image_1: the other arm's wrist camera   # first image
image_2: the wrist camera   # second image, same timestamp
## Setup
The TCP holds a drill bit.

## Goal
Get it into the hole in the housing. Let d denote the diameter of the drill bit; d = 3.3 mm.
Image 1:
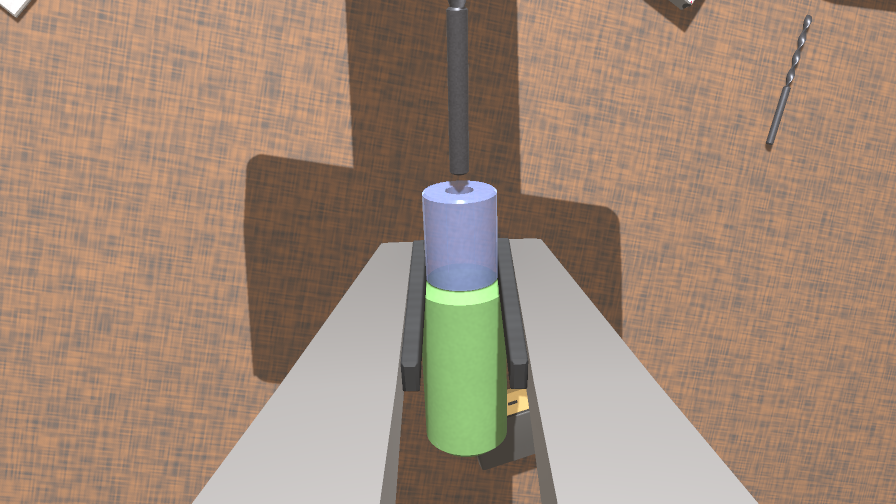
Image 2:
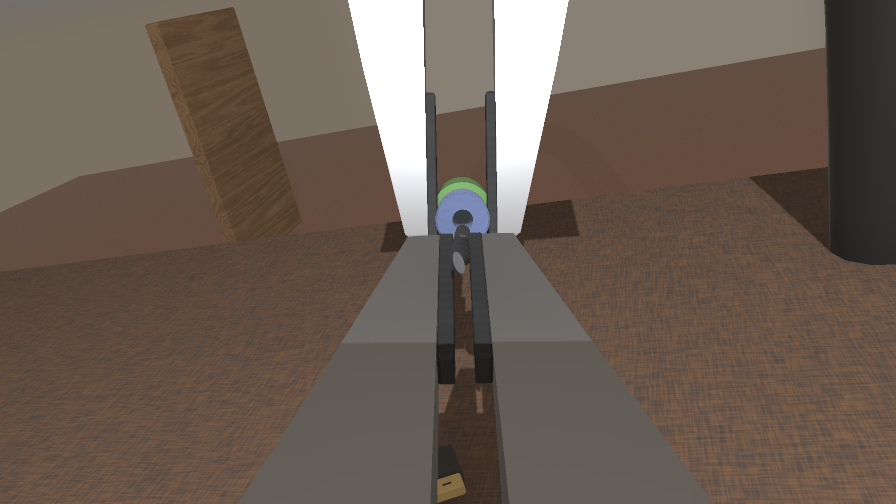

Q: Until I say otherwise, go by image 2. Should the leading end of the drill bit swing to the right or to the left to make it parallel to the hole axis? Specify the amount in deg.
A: 1.0° left
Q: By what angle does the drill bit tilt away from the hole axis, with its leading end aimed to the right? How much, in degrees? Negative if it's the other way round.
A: 1.0
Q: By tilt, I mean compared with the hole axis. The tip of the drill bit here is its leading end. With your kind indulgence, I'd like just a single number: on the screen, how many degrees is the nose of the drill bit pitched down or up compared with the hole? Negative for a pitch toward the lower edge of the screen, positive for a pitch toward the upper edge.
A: -2.8°
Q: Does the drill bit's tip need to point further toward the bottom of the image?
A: No
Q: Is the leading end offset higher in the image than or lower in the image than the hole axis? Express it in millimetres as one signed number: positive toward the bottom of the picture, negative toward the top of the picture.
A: 2.5
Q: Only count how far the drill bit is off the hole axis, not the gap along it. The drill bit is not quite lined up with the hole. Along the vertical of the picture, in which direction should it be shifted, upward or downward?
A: Upward
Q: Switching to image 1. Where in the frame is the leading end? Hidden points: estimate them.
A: [459, 172]
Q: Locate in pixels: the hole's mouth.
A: [459, 190]
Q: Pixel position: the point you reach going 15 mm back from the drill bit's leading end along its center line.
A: [458, 82]
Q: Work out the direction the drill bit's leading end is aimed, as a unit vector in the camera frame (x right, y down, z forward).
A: [0.02, 0.91, 0.42]
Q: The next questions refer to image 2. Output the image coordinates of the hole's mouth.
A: [462, 219]
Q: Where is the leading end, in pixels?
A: [462, 231]
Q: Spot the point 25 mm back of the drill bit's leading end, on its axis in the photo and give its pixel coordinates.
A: [461, 241]
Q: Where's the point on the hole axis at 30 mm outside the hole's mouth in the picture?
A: [463, 237]
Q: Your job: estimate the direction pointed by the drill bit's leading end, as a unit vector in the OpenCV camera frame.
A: [0.03, -0.12, 0.99]
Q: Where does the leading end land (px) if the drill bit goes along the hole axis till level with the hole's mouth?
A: [462, 230]
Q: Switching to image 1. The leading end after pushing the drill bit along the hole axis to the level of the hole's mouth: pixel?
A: [459, 185]
